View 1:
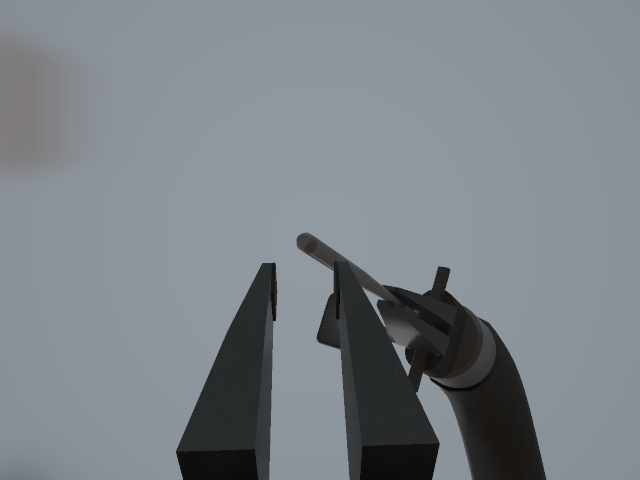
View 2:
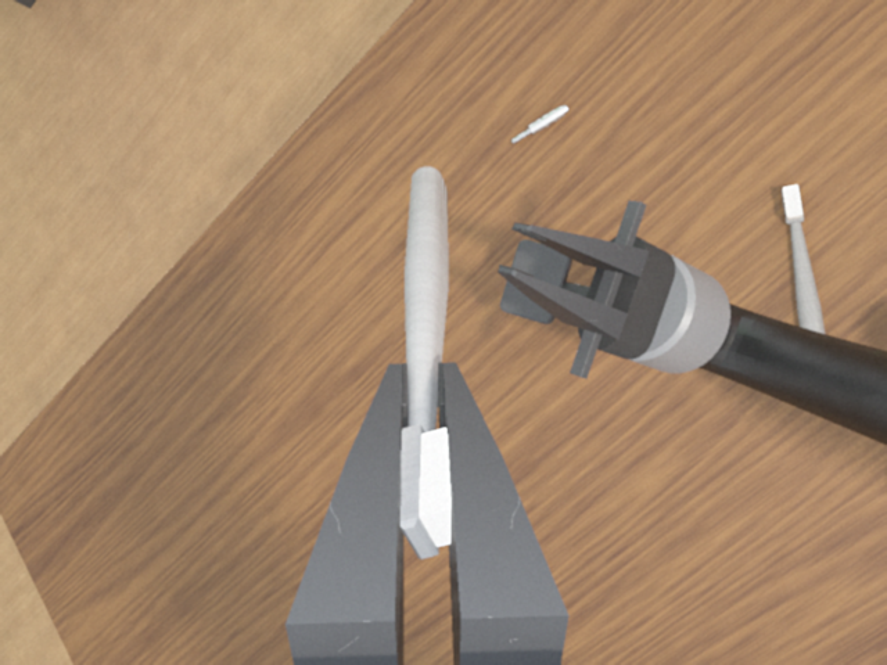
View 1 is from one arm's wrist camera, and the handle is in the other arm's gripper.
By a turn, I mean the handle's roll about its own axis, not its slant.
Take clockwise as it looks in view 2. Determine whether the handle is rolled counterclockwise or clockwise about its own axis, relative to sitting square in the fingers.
Counterclockwise

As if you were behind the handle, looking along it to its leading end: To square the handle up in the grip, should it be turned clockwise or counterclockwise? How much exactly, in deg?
Clockwise, 20 degrees

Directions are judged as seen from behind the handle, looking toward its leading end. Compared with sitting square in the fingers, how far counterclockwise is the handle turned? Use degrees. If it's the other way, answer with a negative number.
20
